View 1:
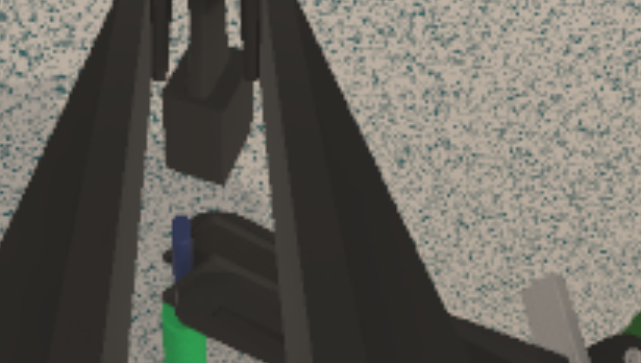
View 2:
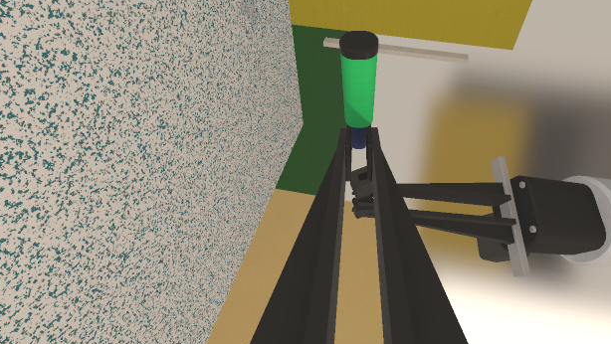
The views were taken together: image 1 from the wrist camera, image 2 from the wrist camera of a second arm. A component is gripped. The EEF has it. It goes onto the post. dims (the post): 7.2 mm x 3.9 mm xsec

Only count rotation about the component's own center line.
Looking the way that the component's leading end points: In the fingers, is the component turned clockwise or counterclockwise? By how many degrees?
22° clockwise

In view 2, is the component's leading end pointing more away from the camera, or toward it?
Toward
